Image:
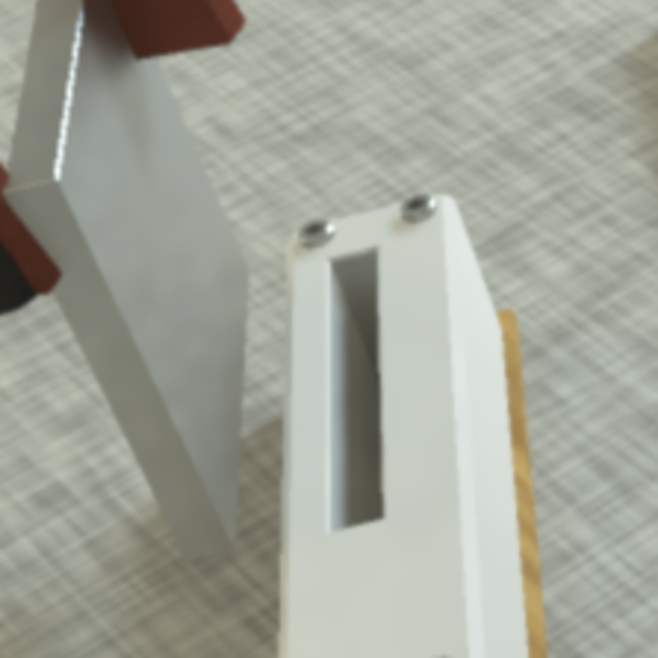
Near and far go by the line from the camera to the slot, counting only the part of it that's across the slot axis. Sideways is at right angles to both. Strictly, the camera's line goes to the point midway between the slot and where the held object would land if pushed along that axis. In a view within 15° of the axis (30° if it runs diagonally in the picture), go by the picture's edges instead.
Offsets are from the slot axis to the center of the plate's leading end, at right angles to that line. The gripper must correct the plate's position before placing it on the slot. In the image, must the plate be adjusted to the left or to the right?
To the right

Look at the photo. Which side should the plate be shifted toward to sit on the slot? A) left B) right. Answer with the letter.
B

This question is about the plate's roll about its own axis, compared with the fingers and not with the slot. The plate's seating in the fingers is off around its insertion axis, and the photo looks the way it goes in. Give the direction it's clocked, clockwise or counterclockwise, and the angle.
counterclockwise, 23°

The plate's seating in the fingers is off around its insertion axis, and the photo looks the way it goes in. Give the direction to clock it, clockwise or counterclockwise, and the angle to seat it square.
clockwise, 23°
